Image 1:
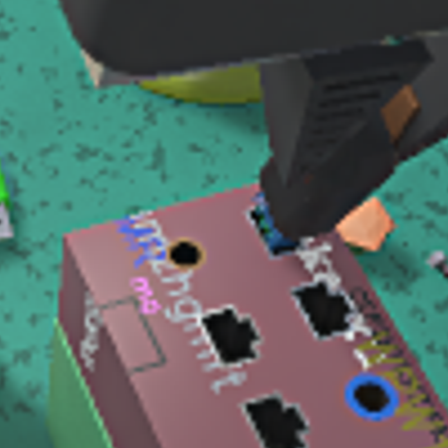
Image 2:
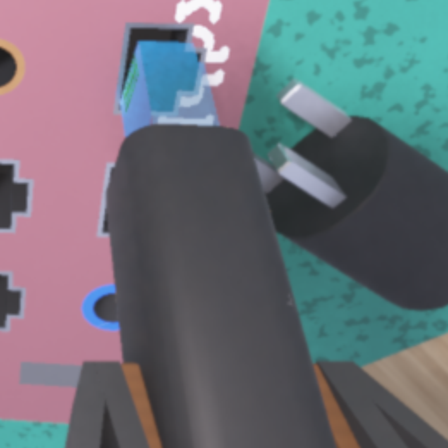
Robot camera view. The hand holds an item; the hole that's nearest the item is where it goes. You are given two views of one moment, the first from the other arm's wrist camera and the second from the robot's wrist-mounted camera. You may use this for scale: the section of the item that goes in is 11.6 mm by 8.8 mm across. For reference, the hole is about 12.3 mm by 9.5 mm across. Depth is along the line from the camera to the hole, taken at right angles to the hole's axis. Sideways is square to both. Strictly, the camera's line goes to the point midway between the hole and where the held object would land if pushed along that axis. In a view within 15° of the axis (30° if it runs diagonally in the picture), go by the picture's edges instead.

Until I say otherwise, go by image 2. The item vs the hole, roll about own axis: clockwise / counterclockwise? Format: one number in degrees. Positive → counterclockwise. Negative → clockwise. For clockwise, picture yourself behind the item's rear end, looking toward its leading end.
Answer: -2
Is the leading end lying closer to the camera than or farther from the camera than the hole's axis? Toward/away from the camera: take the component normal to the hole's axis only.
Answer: Closer
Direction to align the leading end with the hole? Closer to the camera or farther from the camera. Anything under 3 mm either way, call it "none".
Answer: none
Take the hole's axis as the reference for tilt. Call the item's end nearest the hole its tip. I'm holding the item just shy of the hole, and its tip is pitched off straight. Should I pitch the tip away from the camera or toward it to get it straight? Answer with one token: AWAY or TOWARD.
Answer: AWAY
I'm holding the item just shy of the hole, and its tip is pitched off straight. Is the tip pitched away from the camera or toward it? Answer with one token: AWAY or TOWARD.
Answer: TOWARD
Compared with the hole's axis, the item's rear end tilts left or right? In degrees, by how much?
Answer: 10° left
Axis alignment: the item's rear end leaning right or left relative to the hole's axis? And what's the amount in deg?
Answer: 10° left
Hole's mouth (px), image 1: [275, 229]
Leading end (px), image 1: [275, 221]
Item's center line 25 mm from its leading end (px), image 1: [312, 182]
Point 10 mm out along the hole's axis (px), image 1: [283, 200]
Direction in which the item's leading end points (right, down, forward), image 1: [-0.12, 0.34, 0.93]
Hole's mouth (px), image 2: [152, 70]
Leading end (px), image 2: [154, 72]
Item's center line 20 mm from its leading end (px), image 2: [179, 205]
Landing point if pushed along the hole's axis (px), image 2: [151, 65]
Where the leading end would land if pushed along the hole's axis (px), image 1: [273, 227]
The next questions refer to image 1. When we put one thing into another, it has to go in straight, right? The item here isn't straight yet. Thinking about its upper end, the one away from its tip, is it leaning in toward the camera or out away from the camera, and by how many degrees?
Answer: In toward the camera, 17 degrees.
